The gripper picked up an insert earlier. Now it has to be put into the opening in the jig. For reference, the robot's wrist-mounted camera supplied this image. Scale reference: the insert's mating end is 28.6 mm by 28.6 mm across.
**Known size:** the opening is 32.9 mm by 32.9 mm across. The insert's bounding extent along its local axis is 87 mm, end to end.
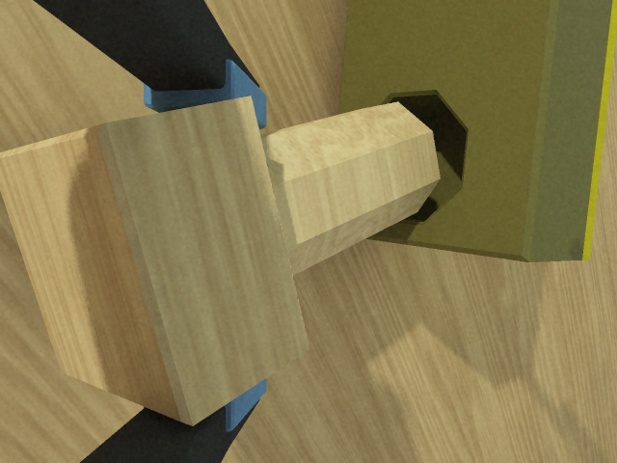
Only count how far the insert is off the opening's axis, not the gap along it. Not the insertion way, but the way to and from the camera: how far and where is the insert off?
1.7 mm too far from the camera

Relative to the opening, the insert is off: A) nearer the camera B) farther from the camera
B

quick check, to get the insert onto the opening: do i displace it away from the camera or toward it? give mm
toward the camera, 1.7 mm

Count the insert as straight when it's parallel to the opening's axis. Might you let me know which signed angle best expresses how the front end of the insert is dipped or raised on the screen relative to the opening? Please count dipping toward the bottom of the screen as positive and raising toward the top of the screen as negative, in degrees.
-18.2°

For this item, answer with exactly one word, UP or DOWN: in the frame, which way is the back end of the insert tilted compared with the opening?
DOWN

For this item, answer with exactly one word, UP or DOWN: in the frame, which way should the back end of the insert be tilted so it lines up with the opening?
UP

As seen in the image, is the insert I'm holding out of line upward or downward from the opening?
downward
